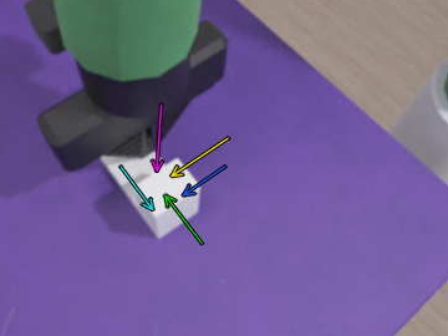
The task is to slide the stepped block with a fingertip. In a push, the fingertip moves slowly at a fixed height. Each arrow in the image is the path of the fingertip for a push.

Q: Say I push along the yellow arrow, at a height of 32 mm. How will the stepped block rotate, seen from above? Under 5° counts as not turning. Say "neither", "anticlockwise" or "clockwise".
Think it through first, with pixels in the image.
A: The push goes from [228, 138] to [171, 176].
In the image, it goes mostly left.
The center of mass is at [158, 190]. Projected to the push's height, it's at [157, 184].
The push's line passes through the center of mass.
Pushing left, through the center of mass, slides it with almost no turn.
Answer: neither
